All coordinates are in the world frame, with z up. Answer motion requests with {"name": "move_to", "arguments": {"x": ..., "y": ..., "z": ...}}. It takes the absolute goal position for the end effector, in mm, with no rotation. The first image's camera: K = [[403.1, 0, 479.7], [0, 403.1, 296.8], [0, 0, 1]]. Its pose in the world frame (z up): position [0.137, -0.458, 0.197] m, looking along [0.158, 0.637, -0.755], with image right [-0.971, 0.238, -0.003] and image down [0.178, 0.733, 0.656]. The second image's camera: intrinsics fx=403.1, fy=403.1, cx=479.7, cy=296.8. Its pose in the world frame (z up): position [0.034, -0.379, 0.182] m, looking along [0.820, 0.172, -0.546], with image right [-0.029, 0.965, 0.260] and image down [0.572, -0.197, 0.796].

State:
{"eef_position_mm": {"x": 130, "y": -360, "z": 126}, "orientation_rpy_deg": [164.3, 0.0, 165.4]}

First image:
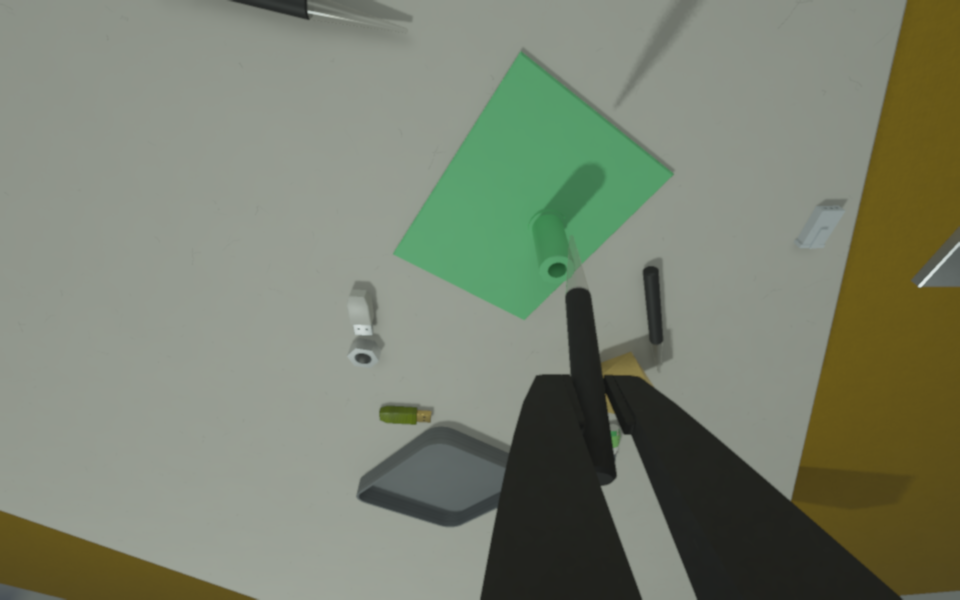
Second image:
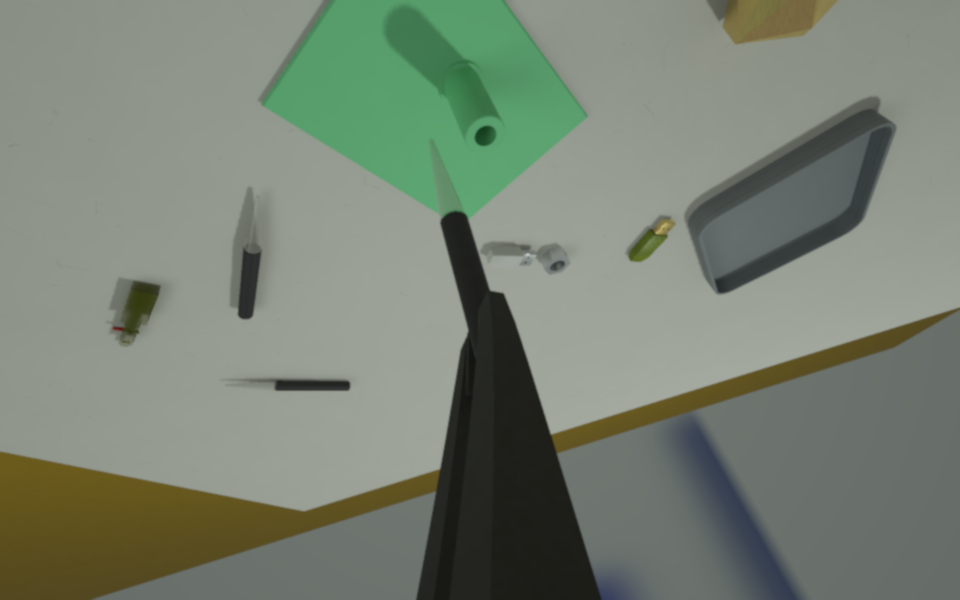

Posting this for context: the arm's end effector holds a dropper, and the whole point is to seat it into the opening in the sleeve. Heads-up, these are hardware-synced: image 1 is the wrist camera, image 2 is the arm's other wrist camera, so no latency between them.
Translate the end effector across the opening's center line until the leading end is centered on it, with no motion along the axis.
{"name": "move_to", "arguments": {"x": 137, "y": -337, "z": 126}}

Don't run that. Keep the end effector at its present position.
{"name": "move_to", "arguments": {"x": 130, "y": -360, "z": 126}}
